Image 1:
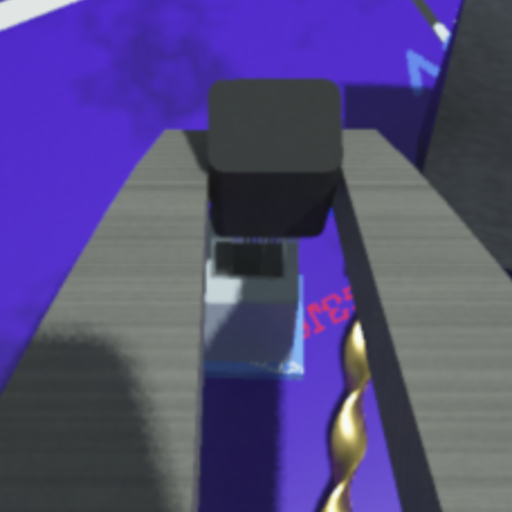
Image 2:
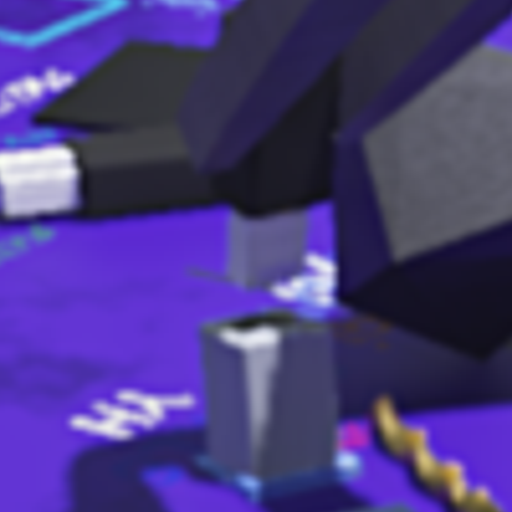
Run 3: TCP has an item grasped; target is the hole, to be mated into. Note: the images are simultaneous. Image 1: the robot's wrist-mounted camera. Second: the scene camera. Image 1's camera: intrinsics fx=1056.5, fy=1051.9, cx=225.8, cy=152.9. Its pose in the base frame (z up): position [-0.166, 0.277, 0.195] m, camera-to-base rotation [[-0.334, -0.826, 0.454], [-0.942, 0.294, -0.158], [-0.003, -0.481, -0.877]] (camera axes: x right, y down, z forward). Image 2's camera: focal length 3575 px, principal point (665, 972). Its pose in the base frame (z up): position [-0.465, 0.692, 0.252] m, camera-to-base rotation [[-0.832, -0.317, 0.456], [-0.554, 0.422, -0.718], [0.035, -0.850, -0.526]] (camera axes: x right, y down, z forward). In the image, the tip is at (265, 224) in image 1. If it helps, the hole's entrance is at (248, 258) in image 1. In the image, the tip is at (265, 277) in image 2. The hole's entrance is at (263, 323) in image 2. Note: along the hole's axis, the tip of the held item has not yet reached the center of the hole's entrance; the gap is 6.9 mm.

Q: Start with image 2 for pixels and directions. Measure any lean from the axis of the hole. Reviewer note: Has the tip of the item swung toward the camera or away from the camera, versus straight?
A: The tip has swung 14° away from the camera.

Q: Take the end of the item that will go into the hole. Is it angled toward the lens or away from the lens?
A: Away from the lens

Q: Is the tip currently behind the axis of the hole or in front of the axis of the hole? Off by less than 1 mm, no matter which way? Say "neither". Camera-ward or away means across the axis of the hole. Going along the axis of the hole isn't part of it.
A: Behind

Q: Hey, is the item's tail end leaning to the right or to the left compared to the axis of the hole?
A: Right

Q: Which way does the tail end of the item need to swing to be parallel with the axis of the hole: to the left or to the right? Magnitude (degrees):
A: Left, 7 deg

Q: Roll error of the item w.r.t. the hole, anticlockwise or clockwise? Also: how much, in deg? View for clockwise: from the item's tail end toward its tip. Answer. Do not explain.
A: Anticlockwise, 2 deg
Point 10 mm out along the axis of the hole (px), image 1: (249, 228)
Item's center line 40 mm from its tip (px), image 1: (273, 143)
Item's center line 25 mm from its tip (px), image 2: (273, 142)
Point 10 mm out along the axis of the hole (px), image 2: (258, 265)
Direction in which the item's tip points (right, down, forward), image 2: [-0.12, 0.77, 0.63]
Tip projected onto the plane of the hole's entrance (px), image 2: (269, 317)
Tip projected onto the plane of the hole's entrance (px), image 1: (264, 245)

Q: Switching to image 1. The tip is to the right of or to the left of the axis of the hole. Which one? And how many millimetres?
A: Right, 2.6 mm

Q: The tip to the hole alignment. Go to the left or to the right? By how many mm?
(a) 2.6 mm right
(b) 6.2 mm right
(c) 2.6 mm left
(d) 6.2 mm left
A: c
